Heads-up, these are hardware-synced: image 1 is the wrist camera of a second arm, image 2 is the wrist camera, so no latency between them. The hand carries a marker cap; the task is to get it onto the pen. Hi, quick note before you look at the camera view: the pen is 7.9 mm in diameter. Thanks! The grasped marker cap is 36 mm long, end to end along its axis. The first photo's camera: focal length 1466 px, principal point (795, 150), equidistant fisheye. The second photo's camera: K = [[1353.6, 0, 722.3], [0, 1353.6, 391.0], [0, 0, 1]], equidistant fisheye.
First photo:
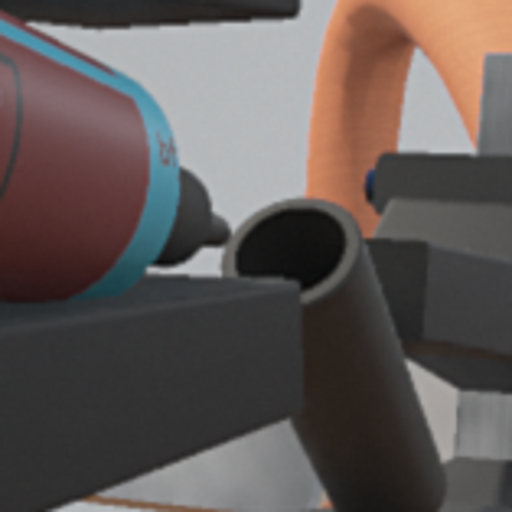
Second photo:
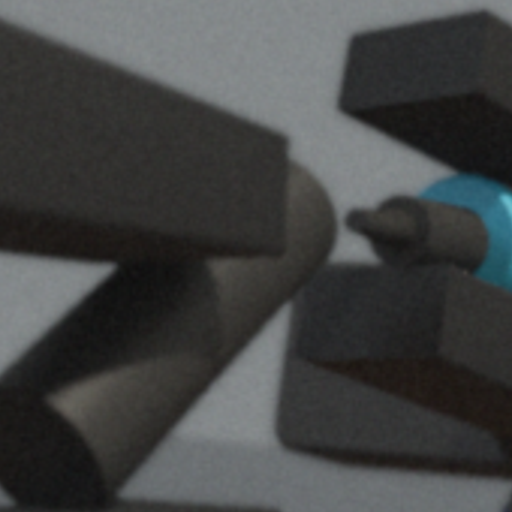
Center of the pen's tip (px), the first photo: (216, 232)
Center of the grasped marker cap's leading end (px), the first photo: (290, 250)
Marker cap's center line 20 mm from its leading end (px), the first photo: (348, 395)
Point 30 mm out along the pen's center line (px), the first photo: (350, 273)
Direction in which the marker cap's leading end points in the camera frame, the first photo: [0.00, -0.69, -0.73]
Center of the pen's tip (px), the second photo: (354, 220)
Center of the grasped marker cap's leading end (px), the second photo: (280, 212)
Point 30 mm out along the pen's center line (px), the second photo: (148, 174)
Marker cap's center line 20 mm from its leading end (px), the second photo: (157, 332)
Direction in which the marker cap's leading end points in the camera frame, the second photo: [0.21, -0.55, 0.81]
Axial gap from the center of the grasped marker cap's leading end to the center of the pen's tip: 8.6 mm
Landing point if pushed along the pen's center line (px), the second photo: (331, 223)
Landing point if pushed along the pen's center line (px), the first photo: (247, 237)
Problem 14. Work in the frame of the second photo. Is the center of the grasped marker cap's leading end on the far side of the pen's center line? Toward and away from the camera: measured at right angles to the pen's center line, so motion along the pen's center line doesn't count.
Yes
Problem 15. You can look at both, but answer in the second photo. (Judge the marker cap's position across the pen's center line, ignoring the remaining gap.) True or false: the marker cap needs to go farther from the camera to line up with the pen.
False
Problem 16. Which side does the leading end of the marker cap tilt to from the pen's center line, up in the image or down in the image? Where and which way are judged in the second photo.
Up
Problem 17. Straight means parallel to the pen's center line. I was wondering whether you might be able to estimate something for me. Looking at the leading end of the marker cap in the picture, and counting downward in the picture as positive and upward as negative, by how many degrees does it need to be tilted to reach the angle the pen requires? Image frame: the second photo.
+32°
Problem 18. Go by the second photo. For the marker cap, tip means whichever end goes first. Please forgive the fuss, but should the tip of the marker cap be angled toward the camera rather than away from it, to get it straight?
Yes
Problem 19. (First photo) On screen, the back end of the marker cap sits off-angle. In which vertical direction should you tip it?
Up
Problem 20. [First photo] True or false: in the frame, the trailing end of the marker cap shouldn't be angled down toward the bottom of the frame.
True
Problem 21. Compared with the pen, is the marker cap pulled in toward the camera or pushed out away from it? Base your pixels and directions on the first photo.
Pulled in
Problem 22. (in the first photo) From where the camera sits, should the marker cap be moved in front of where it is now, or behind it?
behind
